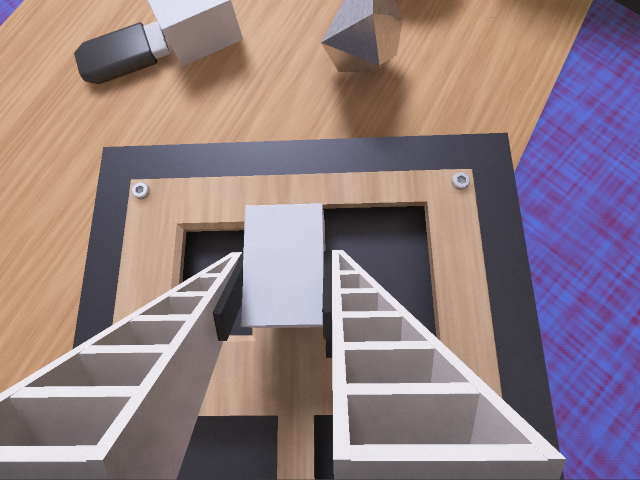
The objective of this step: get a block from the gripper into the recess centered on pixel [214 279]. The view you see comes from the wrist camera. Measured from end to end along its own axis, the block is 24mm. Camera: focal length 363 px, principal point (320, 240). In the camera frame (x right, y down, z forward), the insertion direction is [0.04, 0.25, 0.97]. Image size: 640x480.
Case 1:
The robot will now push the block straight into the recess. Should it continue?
Not yet. Shift the block 30.3 mm to the left. Then guide it straight in.
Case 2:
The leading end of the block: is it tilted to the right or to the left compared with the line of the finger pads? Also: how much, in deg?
0.0°
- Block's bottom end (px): (292, 275)
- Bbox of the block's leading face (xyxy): [258, 226, 326, 328]
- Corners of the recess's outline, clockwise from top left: (181, 228), (254, 226), (251, 335), (171, 336)
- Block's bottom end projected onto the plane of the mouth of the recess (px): (295, 279)
